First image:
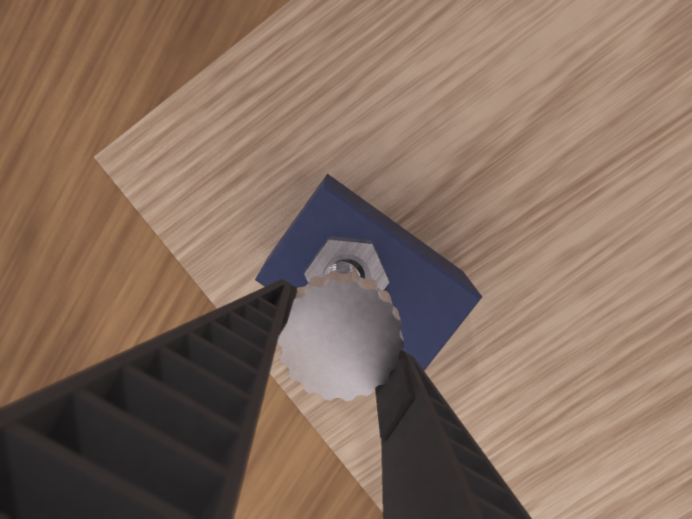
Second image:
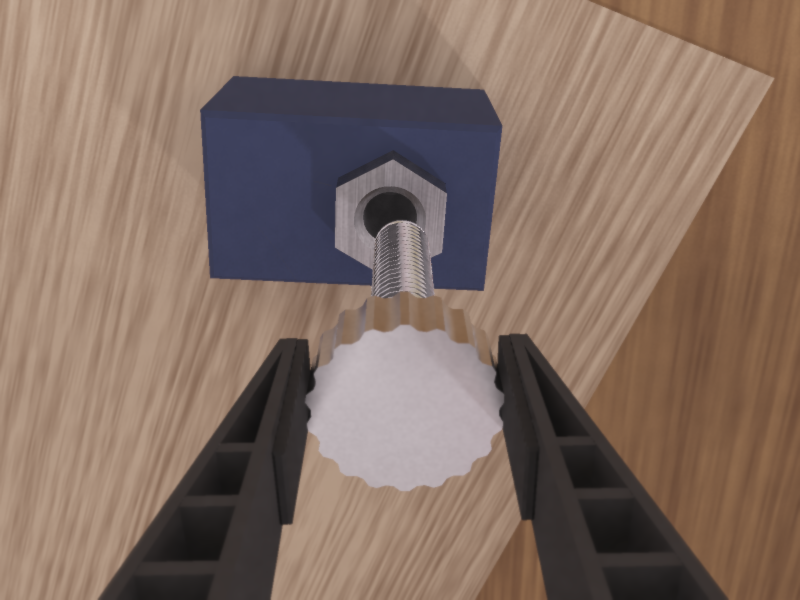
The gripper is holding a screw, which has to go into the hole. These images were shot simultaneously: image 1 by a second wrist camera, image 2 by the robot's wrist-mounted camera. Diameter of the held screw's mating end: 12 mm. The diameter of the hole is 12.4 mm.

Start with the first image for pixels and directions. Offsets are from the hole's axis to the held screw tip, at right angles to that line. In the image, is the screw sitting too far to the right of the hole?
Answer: No
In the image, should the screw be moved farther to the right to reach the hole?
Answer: Yes
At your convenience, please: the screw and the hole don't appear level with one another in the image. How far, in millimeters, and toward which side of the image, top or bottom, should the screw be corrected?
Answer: Toward the bottom, 2.4 mm
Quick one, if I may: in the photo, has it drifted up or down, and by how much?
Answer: Up, 2.4 mm
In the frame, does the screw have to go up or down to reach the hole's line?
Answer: It has to go down in the frame.
